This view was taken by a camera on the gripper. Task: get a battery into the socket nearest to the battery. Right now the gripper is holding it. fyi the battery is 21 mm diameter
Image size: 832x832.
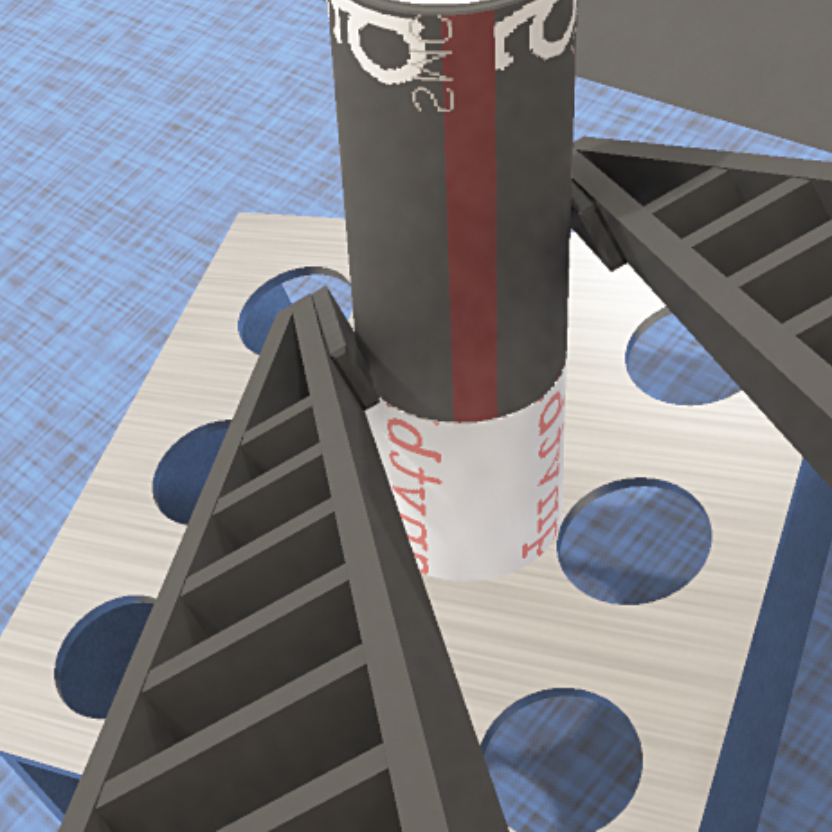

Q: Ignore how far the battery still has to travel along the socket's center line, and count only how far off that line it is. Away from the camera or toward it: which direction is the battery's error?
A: Away from the camera.
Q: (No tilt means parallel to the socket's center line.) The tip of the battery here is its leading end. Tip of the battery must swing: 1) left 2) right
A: 2
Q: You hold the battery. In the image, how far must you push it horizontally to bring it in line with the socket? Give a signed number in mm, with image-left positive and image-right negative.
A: +2 mm
